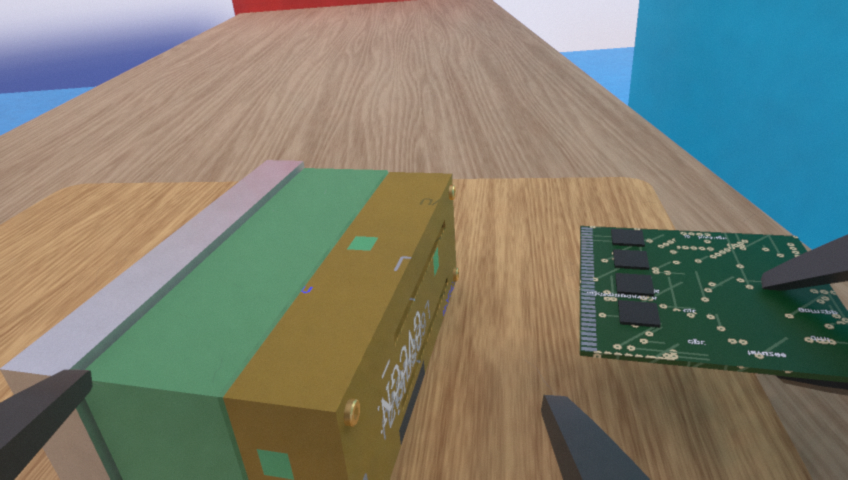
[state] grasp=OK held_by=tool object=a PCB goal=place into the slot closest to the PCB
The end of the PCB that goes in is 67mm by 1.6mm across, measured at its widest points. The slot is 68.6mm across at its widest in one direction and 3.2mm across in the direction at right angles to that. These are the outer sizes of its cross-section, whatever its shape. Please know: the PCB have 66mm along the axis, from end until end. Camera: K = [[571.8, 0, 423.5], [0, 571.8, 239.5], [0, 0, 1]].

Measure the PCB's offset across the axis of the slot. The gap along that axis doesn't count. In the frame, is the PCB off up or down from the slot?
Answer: up

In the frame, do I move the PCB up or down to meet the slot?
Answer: down

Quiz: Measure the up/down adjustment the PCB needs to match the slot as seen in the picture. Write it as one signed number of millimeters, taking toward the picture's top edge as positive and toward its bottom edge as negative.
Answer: -1.0 mm

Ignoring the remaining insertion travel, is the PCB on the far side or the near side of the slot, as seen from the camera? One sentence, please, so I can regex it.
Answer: It is on the near side.

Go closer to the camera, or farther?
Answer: Farther.

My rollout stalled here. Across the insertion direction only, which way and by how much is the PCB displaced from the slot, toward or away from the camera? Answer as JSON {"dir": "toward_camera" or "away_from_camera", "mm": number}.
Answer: {"dir": "toward_camera", "mm": 2.6}
